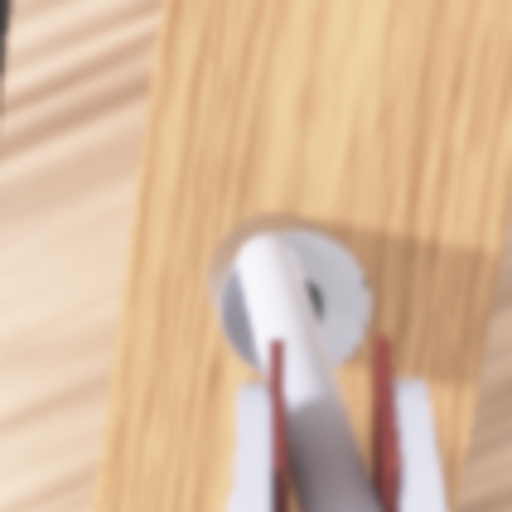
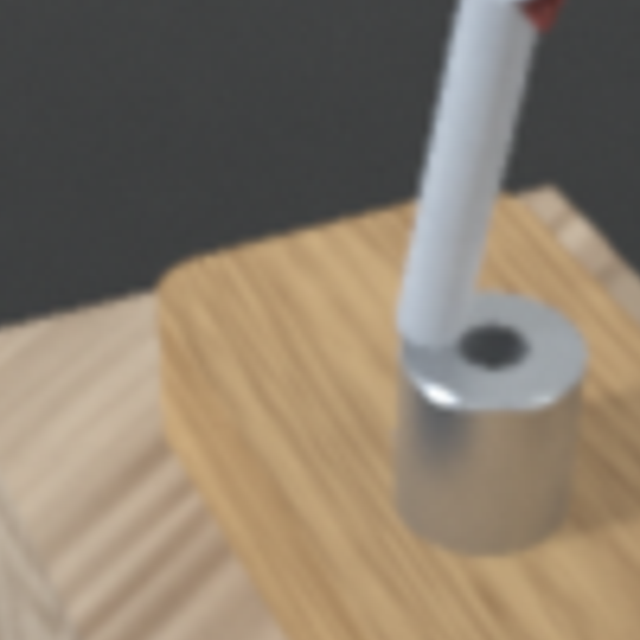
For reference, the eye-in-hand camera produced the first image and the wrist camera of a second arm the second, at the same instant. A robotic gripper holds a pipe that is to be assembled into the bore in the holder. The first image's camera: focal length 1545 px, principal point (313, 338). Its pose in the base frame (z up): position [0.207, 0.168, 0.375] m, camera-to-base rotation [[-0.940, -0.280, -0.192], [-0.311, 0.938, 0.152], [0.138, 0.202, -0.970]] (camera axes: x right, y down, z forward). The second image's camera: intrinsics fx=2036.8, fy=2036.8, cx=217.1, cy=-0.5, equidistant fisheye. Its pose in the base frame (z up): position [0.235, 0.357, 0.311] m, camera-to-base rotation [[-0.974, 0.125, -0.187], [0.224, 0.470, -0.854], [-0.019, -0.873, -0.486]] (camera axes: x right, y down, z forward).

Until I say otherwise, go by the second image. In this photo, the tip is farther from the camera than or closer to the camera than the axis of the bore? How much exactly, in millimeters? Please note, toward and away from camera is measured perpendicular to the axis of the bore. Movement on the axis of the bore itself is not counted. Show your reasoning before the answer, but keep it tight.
The second image: tip at (430, 321), bore at (493, 346)
The first image: tip at (267, 261), bore at (295, 307)
Let g be the gap along the axis, d the offset away from the second image's camera, and s the offset to the right in the second image
s ≈ -7.0 mm
In the second image it looks 2.3 mm out along the axis: 0.78 g + 0.63 d + 0.01 s = 2.3
In the first image it looks 0.4 mm across the axis (right is positive): 0.96 d + 0.3 s = 0.4
Solving: g = 0.9 mm, d = 2.6 mm
So: Farther, 2.6 mm

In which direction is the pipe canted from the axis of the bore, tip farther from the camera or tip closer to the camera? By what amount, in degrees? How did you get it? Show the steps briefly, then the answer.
If it were straight, the pipe would be seen about 52° from end-on
It's seen about 43° from end-on
Its tail end leans 52 - 43 = 9° closer to the camera, so its tip points farther from the camera
So: Farther, 9°
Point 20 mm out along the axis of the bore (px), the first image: (316, 337)
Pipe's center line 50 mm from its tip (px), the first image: (316, 432)
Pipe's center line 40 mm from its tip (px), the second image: (492, 43)
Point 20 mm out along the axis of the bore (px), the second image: (504, 195)
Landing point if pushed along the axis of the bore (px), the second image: (429, 328)
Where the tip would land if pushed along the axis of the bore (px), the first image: (266, 260)
